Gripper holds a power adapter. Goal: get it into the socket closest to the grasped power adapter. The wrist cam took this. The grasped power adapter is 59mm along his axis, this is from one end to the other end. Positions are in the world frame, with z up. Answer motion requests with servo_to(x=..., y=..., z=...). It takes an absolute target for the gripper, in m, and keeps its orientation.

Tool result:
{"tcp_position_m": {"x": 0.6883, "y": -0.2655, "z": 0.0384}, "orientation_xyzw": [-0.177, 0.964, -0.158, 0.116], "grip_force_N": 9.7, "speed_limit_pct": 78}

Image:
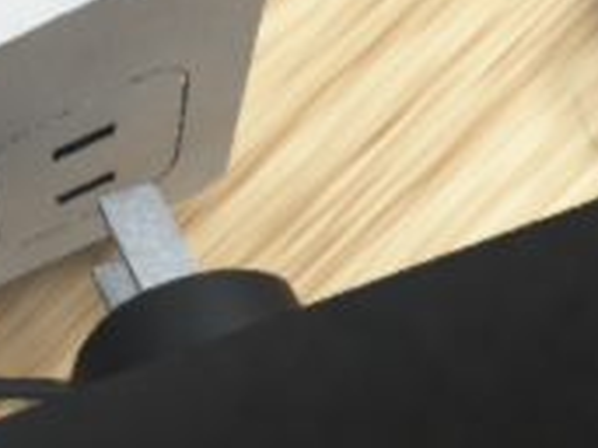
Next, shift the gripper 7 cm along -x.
servo_to(x=0.6183, y=-0.2655, z=0.0384)

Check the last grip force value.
9.7 N
